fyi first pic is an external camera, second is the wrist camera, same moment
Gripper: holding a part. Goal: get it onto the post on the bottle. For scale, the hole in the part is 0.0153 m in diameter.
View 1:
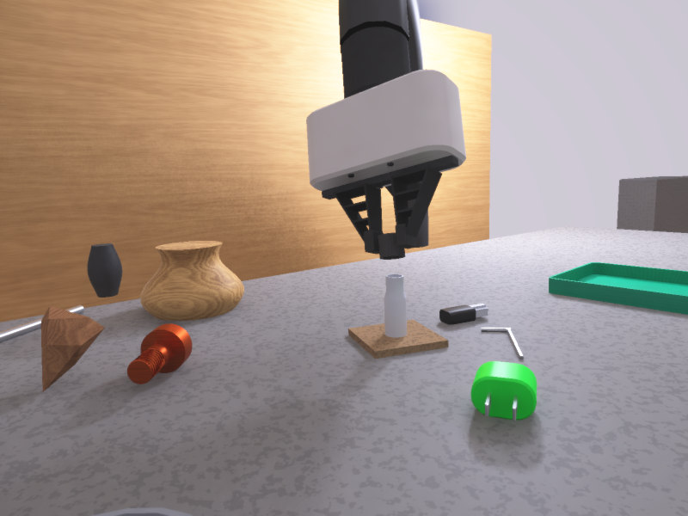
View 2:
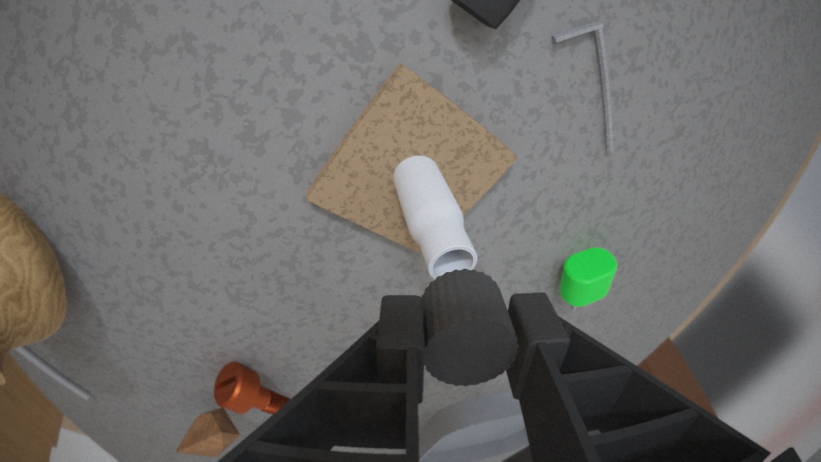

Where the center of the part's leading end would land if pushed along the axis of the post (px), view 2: (445, 263)
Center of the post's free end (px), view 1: (394, 275)
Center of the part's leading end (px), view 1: (392, 257)
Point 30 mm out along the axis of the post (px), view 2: (492, 363)
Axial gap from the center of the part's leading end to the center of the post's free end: 13.6 mm
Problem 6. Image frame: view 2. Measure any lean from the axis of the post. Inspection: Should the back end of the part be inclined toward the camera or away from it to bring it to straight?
The back end should be inclined 17.6° away from the camera.
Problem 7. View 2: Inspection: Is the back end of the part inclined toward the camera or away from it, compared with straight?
The back end is inclined 17.6° toward the camera.
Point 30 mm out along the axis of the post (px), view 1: (393, 236)
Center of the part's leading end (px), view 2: (461, 303)
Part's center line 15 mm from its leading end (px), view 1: (390, 238)
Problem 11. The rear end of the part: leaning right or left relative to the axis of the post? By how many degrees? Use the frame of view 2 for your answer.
Left, 5.9°
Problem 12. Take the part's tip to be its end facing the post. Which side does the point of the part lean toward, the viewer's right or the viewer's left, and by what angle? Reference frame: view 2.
The viewer's right, 5.9°
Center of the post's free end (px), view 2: (453, 265)
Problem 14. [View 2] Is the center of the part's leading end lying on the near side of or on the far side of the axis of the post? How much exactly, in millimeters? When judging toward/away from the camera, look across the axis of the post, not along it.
Near side, 1.9 mm
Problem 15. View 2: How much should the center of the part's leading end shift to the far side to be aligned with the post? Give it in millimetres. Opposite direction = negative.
+1.9
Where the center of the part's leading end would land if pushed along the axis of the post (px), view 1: (392, 275)
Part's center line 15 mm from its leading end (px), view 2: (469, 348)
